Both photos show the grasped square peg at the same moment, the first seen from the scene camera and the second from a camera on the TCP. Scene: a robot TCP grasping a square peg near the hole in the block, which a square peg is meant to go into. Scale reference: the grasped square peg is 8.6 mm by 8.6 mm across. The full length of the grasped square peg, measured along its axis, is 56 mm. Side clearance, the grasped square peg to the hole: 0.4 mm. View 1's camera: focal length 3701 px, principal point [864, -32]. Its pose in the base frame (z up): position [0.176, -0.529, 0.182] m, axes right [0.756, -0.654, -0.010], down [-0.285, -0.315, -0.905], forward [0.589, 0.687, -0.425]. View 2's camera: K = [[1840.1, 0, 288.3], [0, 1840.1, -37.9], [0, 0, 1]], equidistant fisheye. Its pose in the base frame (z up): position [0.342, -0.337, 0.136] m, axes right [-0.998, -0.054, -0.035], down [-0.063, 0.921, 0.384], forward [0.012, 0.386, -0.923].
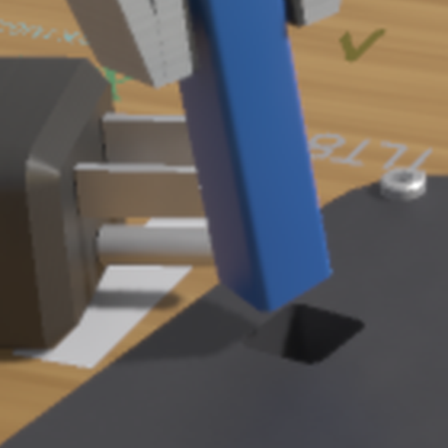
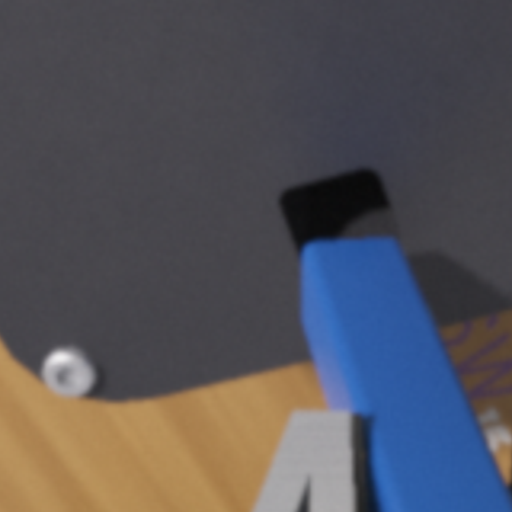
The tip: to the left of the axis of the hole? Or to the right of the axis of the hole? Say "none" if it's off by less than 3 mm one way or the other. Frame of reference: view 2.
none

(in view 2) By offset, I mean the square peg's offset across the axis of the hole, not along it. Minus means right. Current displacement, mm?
-1.0 mm

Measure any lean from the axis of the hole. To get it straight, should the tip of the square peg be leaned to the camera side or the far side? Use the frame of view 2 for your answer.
Lean it 7° to the camera side.

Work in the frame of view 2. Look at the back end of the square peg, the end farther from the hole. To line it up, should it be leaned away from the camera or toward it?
Away

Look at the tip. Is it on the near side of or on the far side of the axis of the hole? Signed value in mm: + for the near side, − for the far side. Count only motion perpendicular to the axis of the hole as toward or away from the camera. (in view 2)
-2.8

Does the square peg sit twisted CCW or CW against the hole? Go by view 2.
It sits twisted 18° CW.

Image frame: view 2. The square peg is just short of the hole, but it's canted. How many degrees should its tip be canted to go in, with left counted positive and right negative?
-9°
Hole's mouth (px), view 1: [303, 333]
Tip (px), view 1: [274, 274]
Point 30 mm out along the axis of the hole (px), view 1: [280, 60]
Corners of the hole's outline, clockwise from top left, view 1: [236, 344], [293, 300], [371, 322], [315, 367]
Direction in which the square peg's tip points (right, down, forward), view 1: [0.05, 0.80, 0.59]
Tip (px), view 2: [352, 284]
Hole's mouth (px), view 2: [341, 222]
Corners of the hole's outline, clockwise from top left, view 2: [273, 191], [376, 163], [407, 252], [306, 278]
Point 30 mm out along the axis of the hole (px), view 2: [337, 426]
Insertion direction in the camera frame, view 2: [0.03, -0.38, 0.92]
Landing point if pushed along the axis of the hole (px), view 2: [352, 248]
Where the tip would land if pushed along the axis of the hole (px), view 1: [278, 327]
